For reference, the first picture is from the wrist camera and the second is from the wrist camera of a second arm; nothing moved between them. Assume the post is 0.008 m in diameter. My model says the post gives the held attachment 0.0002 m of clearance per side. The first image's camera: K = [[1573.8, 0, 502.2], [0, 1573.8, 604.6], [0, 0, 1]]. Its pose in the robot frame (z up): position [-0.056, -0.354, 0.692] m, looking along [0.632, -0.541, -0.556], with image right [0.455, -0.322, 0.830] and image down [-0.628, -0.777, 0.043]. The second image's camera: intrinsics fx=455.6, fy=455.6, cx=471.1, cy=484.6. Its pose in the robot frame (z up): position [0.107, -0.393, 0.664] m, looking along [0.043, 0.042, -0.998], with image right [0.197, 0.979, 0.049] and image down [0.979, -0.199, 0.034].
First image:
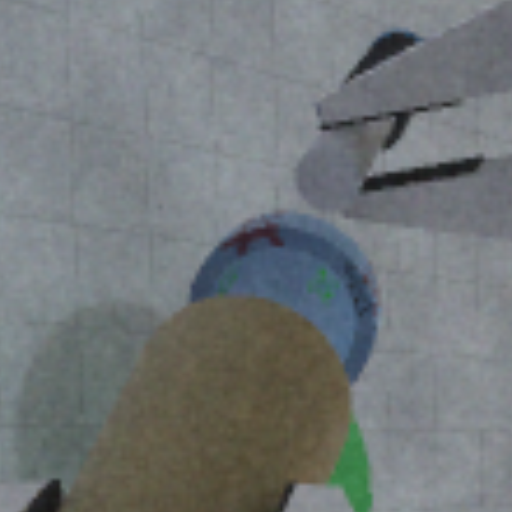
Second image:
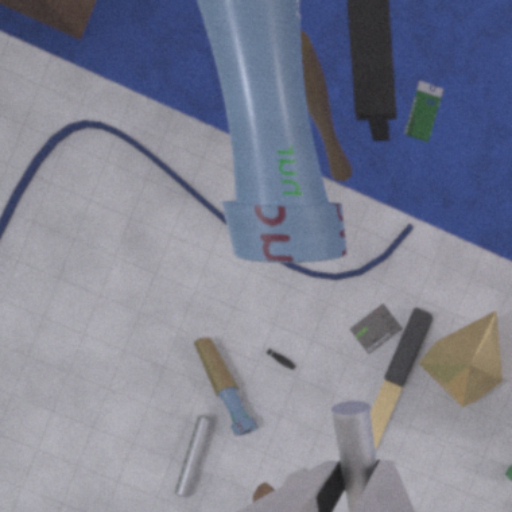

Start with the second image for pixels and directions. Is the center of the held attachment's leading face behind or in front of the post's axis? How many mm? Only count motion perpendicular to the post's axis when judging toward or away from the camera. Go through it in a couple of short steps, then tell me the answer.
The second image: leading end at (292, 254), post at (350, 407)
The first image: leading end at (290, 302), post at (327, 179)
Let g be the gap along the axis, d the offset away from the second image's camera, and s the offset to the right in the second image
s ≈ -6.2 mm
In the second image it looks 28.6 mm out along the axis: 0.93 g + 0.36 d + 0.01 s = 28.6
In the first image it looks 13.1 mm out along the axis: 0.24 g + 0.86 d - 0.44 s = 13.1
Solving: g = 29.3 mm, d = 3.9 mm
=> behind, 3.9 mm

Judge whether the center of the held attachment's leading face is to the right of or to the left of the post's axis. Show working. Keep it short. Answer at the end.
Leading end at (292, 254), post at (350, 407)
Gap along the axis ≈ 29.1 mm
Pushed straight on, it lands at (320, 404)
Its miss has a component of 29.5 px to the left
Scale that way ≈ 4.8 px/mm
Offset = 29.5 / 4.8 = 6.1 mm
=> left

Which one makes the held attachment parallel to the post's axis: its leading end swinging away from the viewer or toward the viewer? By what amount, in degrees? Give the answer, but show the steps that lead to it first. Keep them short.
If it were straight, the held attachment would be seen about 85° from end-on
It's seen about 83° from end-on
Its back end leans 85 - 83 = 2° toward the viewer, so its leading end points away from the viewer
=> toward, 2°

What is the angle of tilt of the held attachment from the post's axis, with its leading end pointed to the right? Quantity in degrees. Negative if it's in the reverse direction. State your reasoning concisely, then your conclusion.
Leading end at (292, 254)
30 mm back along its center line: (253, 28)
If it were straight, that would be at (251, 30)
The difference has a component of 3.0 px to the right
At about 7.28 px/mm, that's 3.0 / 7.28 = 0.4 mm
Its back end leans asin(0.4 / 30) = 1° that way, so its leading end points to the left
=> -1
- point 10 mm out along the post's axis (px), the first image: (316, 197)
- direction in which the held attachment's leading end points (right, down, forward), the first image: [-0.01, -0.41, 0.91]
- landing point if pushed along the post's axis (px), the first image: (325, 239)
